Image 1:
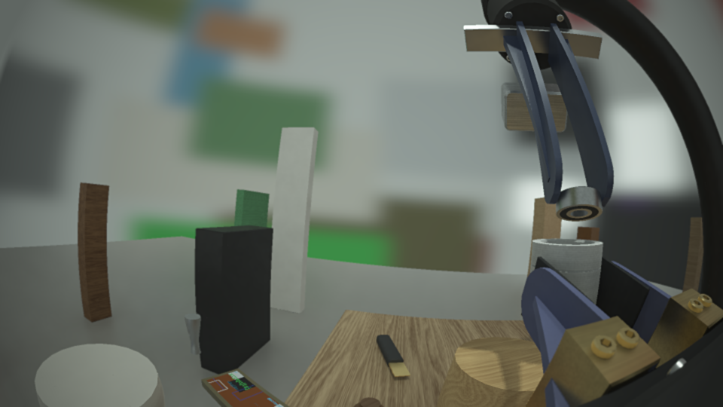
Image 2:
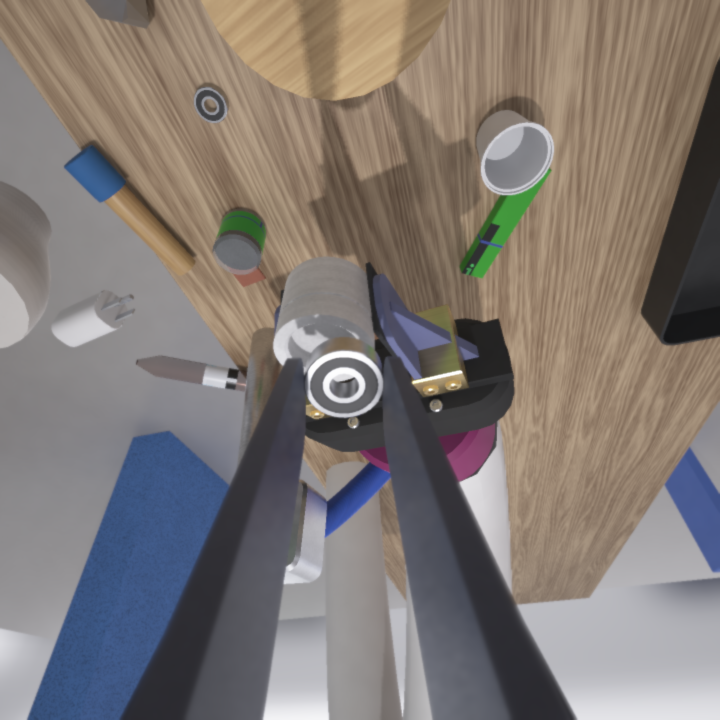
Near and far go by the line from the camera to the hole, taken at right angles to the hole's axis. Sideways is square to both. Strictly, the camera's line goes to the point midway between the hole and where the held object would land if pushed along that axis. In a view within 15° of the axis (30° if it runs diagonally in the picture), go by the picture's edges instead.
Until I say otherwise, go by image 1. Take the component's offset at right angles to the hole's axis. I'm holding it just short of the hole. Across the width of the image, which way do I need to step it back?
To the left.
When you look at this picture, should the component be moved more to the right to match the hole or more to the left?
left
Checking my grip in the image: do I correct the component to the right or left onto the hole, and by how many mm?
Left, 4.1 mm
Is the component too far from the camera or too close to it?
Too far from the camera, by 5.8 mm.
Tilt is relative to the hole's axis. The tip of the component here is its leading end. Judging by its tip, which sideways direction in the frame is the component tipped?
Right
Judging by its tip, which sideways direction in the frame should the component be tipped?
Left
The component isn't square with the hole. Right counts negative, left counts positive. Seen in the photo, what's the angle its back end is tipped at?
3.5°
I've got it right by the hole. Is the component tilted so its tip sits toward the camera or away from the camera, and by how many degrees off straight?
Tip toward the camera, 19.2°
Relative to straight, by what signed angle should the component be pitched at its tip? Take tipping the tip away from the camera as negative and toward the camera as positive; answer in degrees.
-19.2°
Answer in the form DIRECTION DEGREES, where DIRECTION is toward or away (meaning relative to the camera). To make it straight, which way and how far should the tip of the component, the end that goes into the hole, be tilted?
away 19.2
